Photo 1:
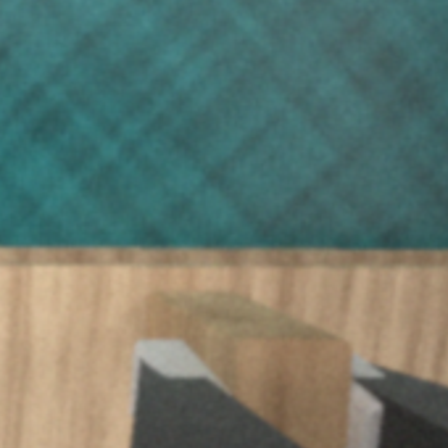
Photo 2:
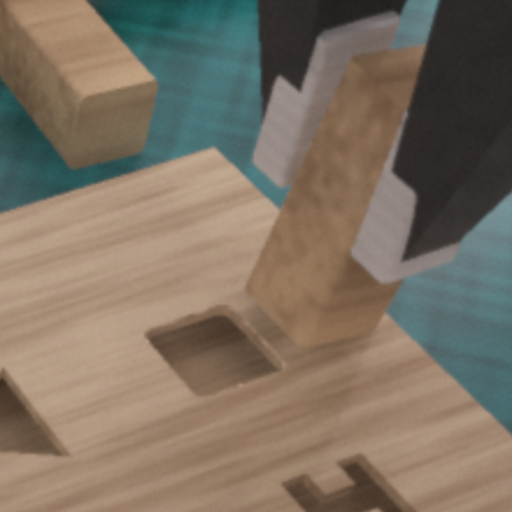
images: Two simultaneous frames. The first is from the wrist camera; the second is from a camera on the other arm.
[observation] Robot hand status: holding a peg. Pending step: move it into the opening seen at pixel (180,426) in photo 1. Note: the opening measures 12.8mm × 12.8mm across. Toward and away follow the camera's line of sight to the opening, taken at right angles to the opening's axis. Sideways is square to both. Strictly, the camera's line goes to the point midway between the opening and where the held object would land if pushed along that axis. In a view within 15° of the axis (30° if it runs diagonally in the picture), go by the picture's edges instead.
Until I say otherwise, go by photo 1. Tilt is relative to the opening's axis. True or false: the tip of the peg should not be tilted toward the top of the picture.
False

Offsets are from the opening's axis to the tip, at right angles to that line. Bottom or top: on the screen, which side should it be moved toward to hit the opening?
bottom

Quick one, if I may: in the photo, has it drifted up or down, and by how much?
Up, 13.8 mm
